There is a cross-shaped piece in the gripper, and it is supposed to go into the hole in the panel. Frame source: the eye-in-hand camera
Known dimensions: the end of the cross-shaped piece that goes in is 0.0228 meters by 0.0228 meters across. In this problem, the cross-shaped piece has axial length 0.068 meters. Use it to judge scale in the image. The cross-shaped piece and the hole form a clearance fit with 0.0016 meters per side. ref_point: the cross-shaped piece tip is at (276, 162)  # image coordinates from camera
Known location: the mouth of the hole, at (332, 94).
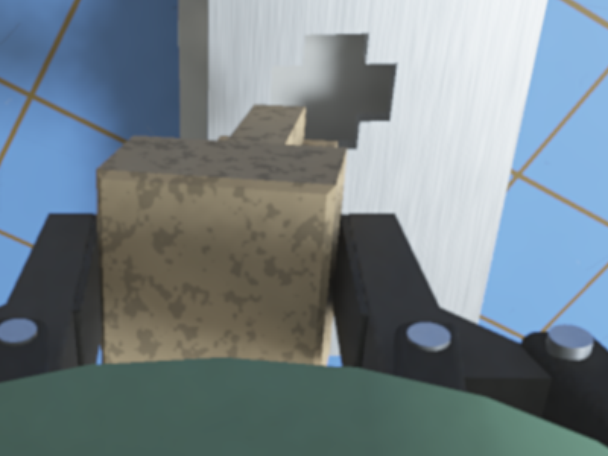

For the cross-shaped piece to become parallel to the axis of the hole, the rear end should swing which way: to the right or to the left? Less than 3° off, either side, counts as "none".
Right
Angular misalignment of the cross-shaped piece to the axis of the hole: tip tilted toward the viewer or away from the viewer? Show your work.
Tip at (276, 162)
50 mm back along its center line: (231, 247)
If it were straight, that would be at (305, 309)
The difference has a component of 69.9 px toward the viewer
At about 5.35 px/mm, that's 69.9 / 5.35 = 13.1 mm
Its rear end leans asin(13.1 / 50) = 15° that way, so its tip points away from the viewer
So: Away
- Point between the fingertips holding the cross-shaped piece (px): (218, 259)
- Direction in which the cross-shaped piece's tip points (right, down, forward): [0.26, -0.42, 0.87]
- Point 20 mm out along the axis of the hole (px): (346, 135)
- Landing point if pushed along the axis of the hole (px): (267, 117)
